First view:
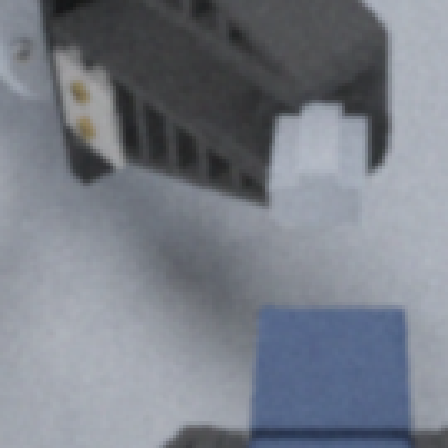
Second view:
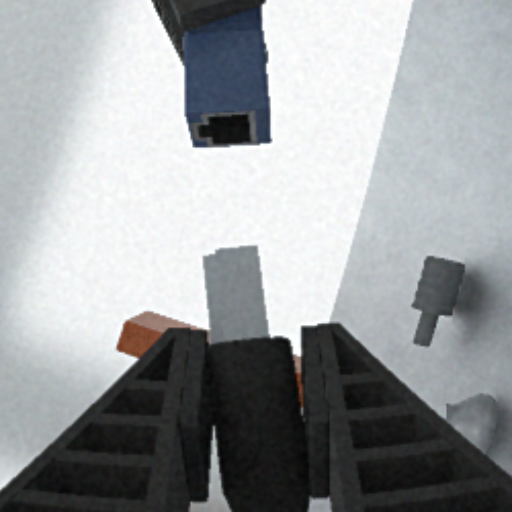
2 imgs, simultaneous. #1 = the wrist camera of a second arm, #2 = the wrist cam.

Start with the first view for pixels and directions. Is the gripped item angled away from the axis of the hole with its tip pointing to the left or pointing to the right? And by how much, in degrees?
left, 1°

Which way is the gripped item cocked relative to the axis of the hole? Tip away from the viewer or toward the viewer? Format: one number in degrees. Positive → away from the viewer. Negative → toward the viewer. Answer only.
-3

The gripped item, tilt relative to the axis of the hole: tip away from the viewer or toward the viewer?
toward

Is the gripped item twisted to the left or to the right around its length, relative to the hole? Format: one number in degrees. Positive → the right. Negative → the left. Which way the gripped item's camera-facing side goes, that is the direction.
0

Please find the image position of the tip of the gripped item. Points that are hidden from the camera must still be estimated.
[317, 206]

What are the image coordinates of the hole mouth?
[334, 351]

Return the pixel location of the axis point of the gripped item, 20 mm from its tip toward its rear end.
[324, 114]

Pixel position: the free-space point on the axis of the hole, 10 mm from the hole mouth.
[335, 285]

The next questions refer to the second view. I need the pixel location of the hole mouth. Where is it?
[230, 129]

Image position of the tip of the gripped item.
[237, 254]

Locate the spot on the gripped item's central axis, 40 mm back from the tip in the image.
[270, 499]

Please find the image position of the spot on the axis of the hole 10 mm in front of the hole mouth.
[233, 181]

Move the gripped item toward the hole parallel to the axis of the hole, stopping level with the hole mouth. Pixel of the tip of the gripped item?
[230, 124]

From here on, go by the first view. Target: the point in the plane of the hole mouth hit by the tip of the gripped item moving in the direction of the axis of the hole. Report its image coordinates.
[312, 351]
